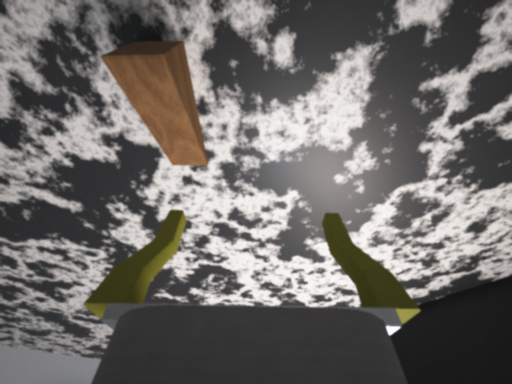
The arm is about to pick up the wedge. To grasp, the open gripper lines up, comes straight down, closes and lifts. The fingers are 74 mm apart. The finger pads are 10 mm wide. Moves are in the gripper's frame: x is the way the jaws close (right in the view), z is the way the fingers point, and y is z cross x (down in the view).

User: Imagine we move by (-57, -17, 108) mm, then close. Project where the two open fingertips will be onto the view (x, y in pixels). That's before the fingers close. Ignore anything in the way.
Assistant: (145, 104) and (233, 106)

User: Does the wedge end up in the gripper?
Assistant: Yes
